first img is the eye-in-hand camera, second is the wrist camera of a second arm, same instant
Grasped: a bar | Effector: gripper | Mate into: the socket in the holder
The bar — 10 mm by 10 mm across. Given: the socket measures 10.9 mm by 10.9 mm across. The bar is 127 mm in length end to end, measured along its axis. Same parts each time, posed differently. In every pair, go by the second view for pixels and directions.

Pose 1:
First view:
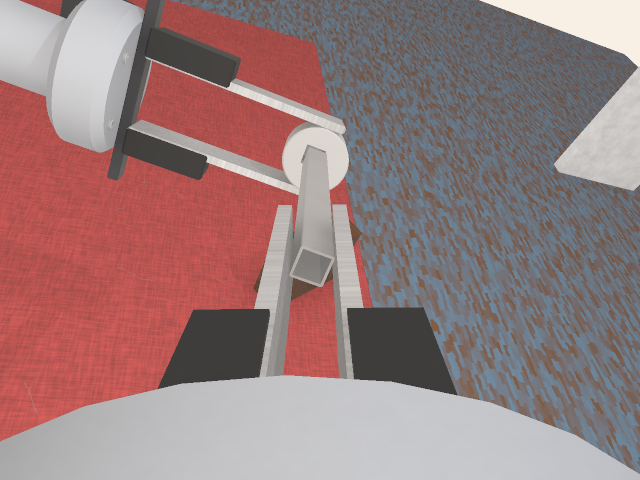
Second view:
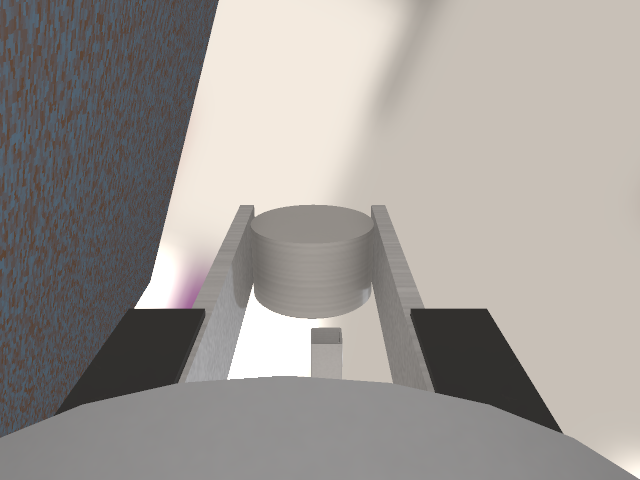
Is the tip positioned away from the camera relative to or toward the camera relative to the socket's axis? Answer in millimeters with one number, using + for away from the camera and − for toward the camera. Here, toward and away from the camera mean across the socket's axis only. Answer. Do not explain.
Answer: 0.0
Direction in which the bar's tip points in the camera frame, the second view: [0.00, -0.94, -0.35]

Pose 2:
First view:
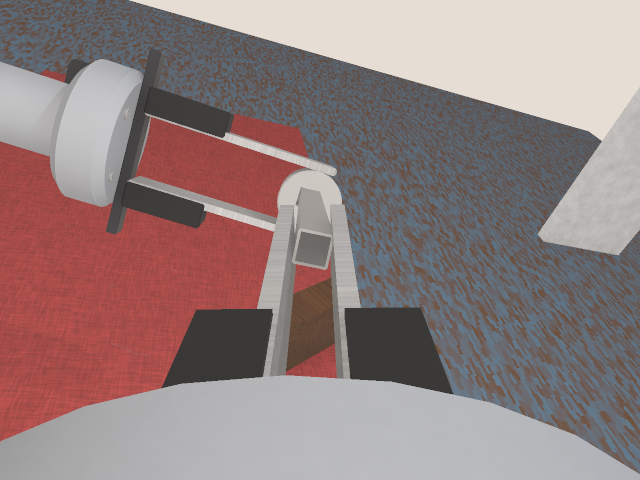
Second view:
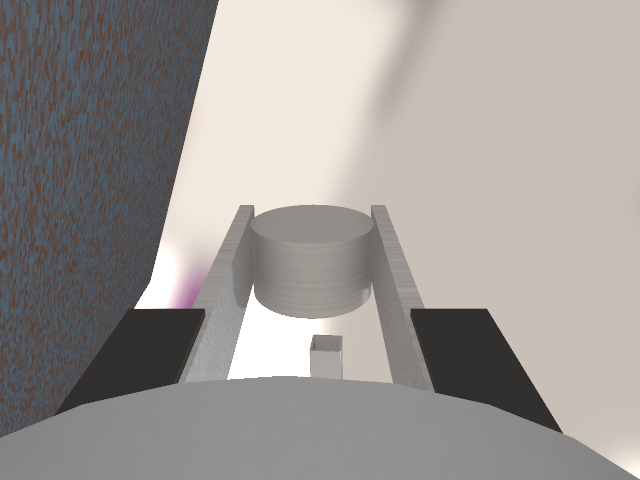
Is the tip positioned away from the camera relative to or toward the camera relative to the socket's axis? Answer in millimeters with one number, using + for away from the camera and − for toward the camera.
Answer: 0.0
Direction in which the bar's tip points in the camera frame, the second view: [-0.02, -0.94, -0.33]

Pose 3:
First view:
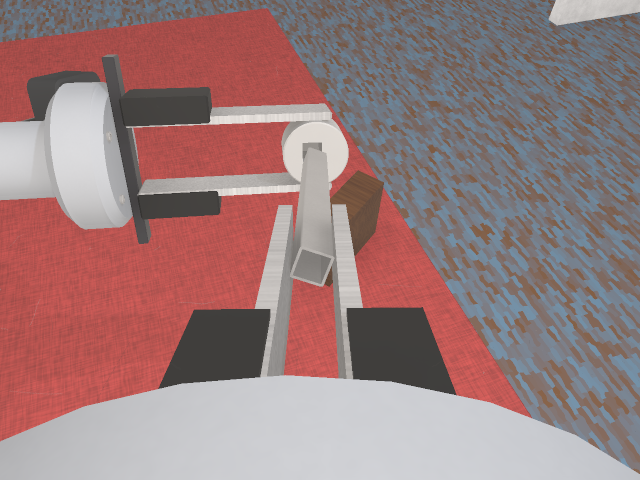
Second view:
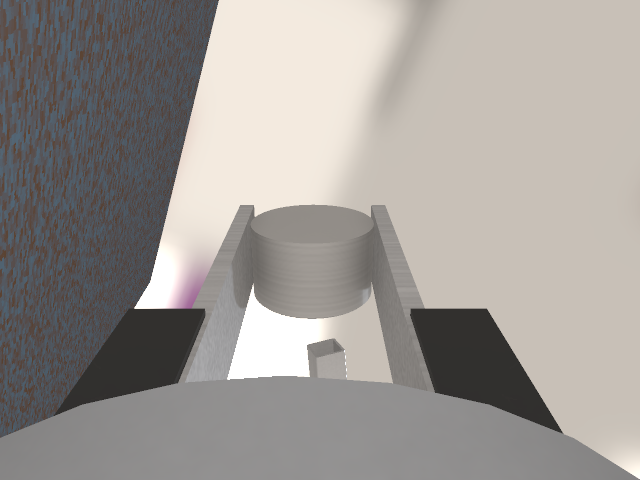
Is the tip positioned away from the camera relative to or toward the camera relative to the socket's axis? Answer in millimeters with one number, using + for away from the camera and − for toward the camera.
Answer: -0.4
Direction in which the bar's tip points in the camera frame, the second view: [-0.08, -0.96, -0.26]

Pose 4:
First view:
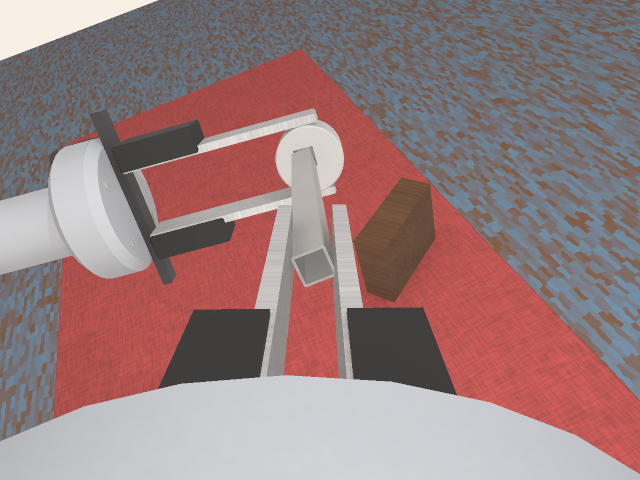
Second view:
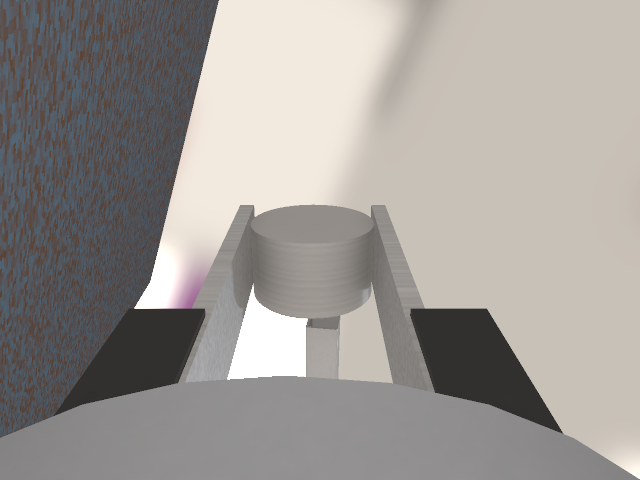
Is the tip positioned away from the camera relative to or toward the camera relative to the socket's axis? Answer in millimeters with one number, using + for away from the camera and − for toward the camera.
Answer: -0.2
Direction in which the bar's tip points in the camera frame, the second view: [0.01, -0.92, -0.39]

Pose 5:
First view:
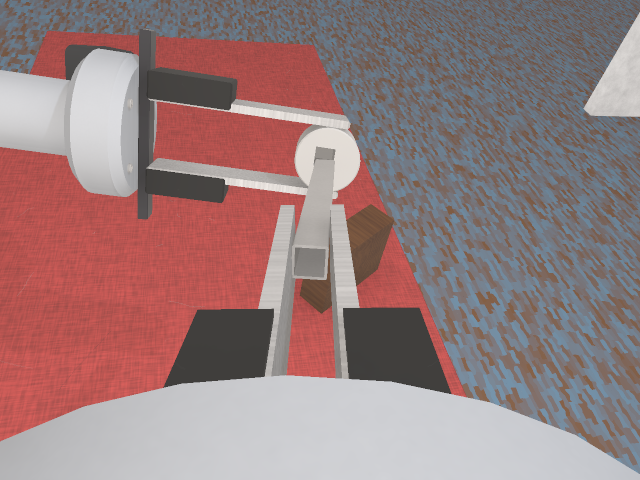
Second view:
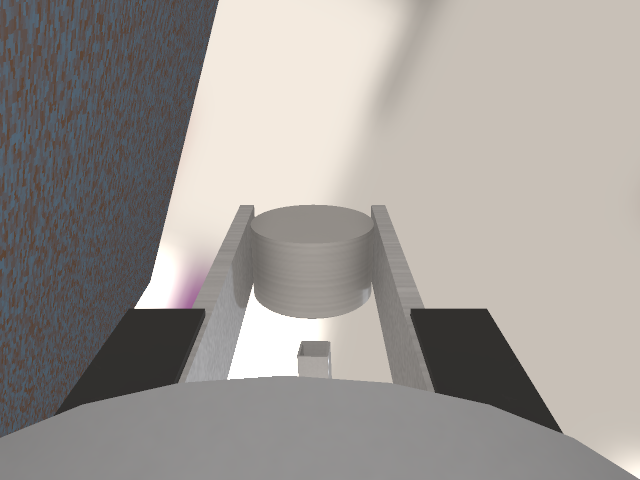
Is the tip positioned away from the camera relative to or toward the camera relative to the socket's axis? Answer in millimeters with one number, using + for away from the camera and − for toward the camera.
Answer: 0.2
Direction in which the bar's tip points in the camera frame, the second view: [-0.04, -0.95, -0.30]
